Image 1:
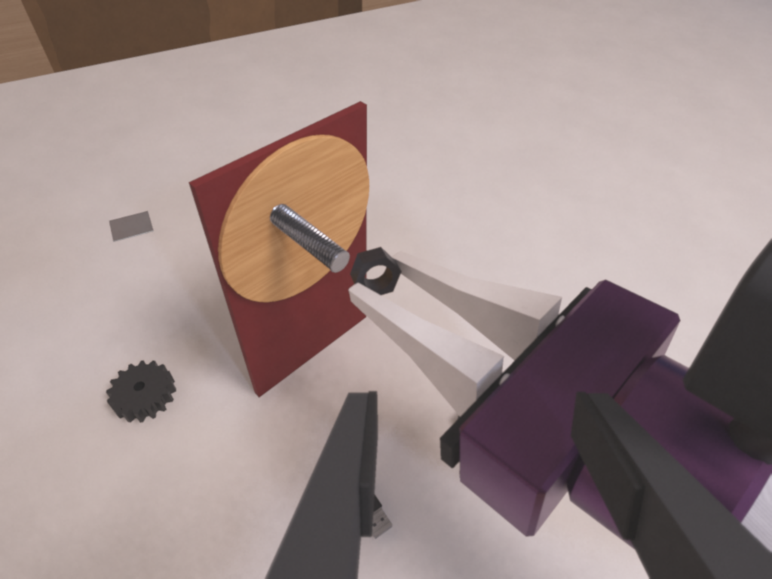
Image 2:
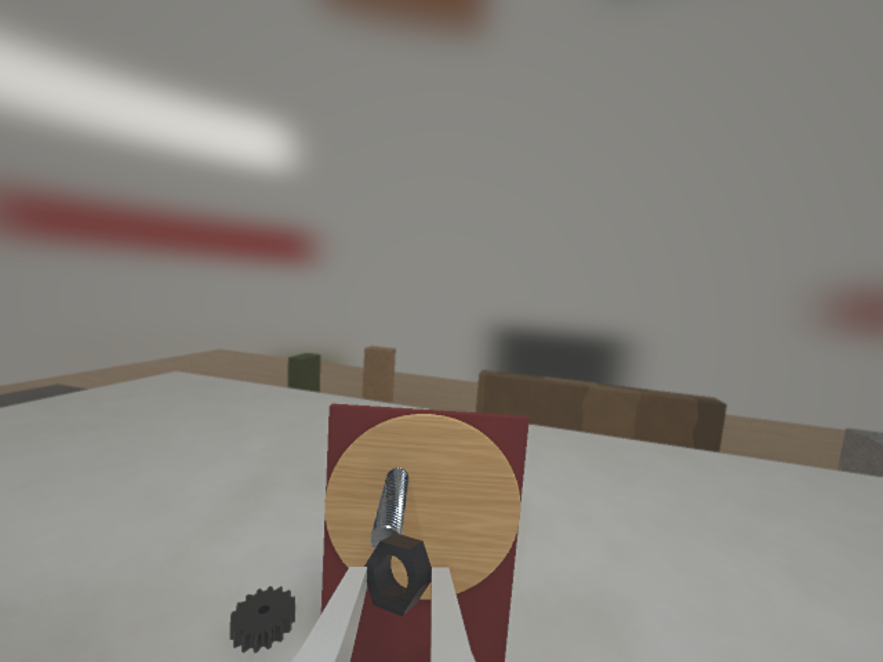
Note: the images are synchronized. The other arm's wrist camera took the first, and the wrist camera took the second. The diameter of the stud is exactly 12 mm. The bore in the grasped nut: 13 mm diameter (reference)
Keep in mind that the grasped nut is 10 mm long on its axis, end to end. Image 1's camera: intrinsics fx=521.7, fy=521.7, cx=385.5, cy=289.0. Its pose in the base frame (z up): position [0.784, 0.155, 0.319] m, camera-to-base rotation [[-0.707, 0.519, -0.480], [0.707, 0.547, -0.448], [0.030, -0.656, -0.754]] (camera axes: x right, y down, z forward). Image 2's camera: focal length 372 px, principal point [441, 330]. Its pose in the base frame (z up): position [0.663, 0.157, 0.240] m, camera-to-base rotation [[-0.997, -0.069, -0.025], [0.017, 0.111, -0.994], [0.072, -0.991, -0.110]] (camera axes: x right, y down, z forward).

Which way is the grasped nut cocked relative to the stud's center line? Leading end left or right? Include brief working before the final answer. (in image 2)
Leading end at [406, 566]
10 mm back along its center line: [390, 577]
If it were straight, that would be at [404, 589]
The difference has a component of 15.2 px left
At about 3.1 px/mm, that's 15.2 / 3.1 = 4.9 mm
Its tail end leans asin(4.9 / 10) = 29° that way, so its leading end points right
Answer: right
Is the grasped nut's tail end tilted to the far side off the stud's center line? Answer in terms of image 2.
no
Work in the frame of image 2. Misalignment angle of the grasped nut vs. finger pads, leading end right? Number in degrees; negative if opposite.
28
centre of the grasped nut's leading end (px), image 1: [372, 267]
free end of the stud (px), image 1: [340, 262]
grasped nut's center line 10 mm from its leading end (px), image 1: [378, 278]
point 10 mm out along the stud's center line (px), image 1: [355, 273]
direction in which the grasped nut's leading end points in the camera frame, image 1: [-0.27, -0.53, 0.81]
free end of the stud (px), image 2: [385, 540]
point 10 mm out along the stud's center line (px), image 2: [381, 559]
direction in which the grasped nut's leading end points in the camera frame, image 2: [0.44, 0.21, 0.88]
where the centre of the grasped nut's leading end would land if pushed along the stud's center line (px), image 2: [409, 542]
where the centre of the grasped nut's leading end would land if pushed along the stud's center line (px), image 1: [354, 253]
